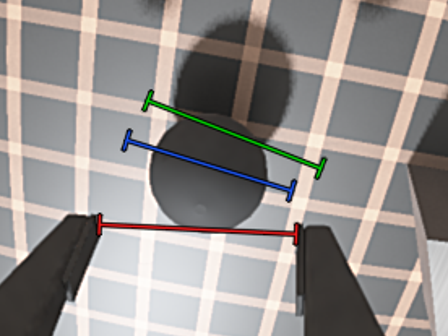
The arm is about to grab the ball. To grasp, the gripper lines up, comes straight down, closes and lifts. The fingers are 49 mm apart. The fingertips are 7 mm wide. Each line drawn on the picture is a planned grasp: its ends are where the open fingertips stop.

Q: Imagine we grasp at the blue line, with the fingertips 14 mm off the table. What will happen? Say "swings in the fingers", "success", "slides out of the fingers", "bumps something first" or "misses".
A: success
